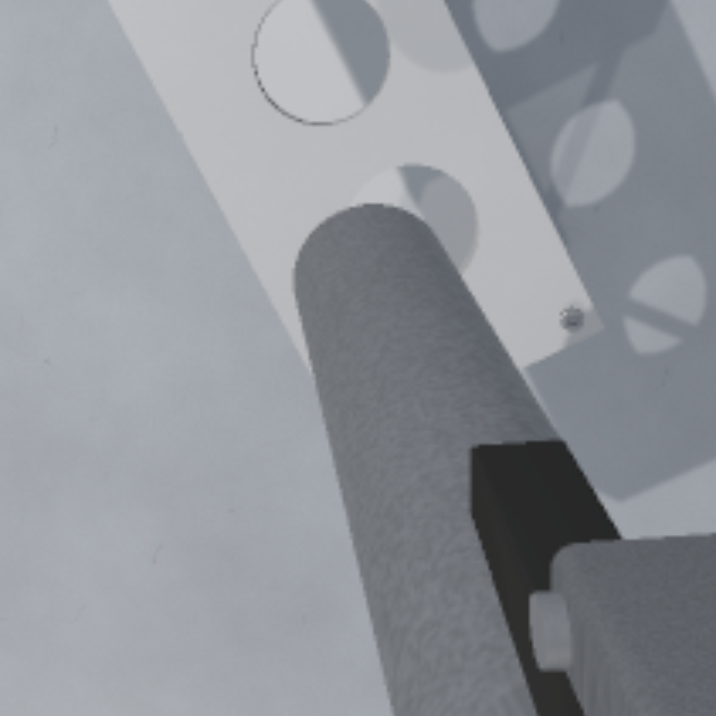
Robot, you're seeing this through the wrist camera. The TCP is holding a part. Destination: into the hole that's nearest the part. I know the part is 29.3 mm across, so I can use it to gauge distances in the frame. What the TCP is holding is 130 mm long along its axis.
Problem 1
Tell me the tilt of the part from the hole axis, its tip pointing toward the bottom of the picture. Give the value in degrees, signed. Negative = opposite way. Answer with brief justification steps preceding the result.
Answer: Tip at (370, 278)
50 mm back along its center line: (418, 396)
If it were straight, that would be at (380, 350)
The difference has a component of 47.1 px toward the bottom of the picture
At about 6.44 px/mm, that's 47.1 / 6.44 = 7.3 mm
Its back end leans asin(7.3 / 50) = 8° that way, so its tip points toward the top of the picture
=> -8
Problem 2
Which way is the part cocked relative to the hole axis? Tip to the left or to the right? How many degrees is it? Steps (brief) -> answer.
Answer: Tip at (370, 278)
50 mm back along its center line: (418, 396)
If it were straight, that would be at (380, 350)
The difference has a component of 40.2 px to the right
At about 6.75 px/mm, that's 40.2 / 6.75 = 6.0 mm
Its back end leans asin(6.0 / 50) = 7° that way, so its tip points to the left
=> left, 7 degrees
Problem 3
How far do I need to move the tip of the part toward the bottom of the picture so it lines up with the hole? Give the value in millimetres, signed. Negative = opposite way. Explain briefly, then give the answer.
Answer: Tip at (370, 278), hole at (411, 231)
Gap along the axis ≈ 42.0 mm
Pushed straight in, it lands at (364, 238)
Its miss has a component of 6.8 px toward the bottom of the picture
Scale that way ≈ 4.43 px/mm
Offset = 6.8 / 4.43 = 1.5 mm
=> -1.5
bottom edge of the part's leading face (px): (366, 348)
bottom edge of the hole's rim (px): (409, 297)
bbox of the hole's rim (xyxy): [344, 165, 479, 297]
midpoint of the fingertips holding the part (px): (518, 637)
